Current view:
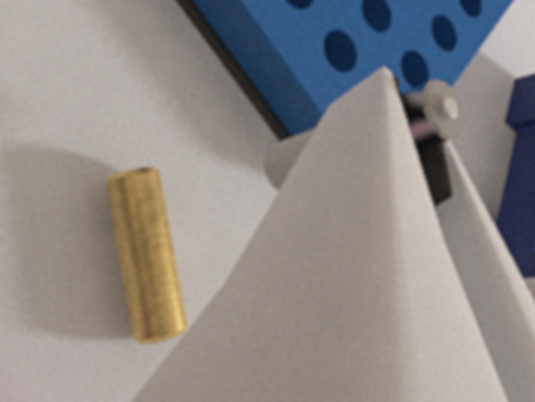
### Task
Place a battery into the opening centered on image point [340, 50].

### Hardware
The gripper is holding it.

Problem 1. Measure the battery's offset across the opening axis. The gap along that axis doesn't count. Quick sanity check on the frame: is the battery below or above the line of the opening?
Below
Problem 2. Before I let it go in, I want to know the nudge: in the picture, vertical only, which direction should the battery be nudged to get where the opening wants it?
Up
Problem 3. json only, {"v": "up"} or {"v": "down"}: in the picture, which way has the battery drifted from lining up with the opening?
{"v": "down"}
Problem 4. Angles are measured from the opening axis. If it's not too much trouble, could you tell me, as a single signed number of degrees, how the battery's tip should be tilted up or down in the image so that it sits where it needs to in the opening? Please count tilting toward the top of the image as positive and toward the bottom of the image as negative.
+4°
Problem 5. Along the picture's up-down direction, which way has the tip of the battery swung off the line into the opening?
Downward
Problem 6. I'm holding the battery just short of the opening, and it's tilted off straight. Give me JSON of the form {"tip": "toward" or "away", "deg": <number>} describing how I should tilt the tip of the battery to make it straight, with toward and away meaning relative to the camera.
{"tip": "away", "deg": 3}
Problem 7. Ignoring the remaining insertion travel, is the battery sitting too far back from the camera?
No.
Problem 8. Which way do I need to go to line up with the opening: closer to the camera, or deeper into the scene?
Deeper into the scene.
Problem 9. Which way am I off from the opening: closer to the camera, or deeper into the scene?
Closer to the camera.
